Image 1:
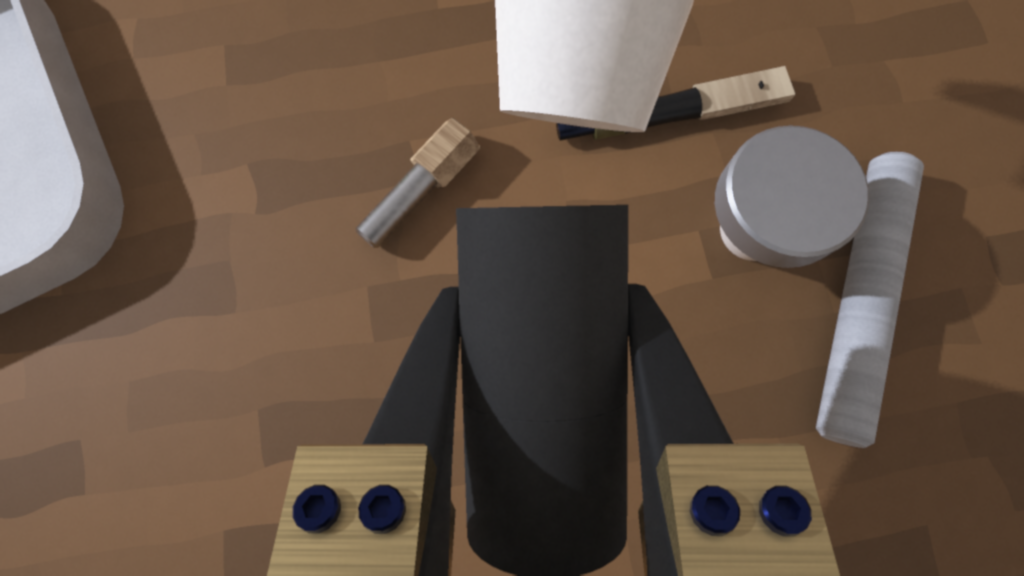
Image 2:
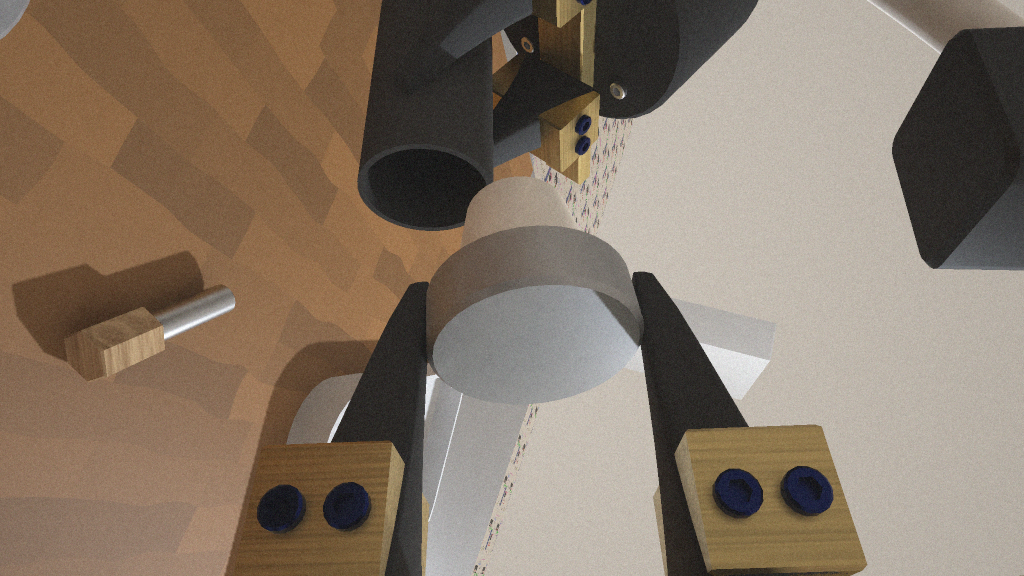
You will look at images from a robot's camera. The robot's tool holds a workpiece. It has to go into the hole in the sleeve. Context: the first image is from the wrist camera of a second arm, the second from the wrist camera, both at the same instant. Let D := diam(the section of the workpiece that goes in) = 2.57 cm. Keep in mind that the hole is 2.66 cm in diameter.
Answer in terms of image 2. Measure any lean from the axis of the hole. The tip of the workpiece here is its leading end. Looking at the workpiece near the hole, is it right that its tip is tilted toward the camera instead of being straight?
No
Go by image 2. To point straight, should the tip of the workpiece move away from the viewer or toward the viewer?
toward
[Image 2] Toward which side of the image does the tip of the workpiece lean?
Left
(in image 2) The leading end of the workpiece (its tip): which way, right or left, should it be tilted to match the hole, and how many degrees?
Right, 4°
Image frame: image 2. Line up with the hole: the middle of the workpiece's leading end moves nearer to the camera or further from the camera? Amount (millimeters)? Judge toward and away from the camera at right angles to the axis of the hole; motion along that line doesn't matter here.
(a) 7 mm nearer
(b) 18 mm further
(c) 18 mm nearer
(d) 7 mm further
d
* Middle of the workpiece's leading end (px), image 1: (571, 121)
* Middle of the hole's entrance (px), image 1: (541, 206)
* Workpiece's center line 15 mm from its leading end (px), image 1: (590, 3)
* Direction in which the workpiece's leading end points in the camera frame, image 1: [-0.14, 0.96, 0.23]
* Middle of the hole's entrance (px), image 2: (426, 191)
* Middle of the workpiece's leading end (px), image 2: (516, 215)
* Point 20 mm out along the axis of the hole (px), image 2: (421, 269)
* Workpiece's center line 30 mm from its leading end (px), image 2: (534, 337)
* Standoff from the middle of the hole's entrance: 11 mm
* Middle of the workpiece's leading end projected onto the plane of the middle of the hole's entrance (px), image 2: (514, 171)
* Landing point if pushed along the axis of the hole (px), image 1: (572, 205)
